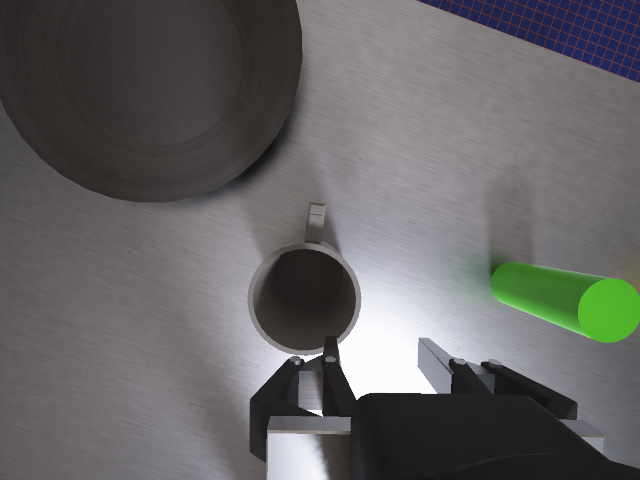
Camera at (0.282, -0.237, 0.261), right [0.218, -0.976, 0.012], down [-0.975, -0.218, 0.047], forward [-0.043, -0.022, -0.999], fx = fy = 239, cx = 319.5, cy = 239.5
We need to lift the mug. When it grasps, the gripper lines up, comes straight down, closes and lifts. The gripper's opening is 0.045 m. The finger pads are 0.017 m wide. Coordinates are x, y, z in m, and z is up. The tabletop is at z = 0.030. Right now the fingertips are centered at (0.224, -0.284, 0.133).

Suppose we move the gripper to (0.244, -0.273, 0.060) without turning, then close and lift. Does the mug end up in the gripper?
Yes.
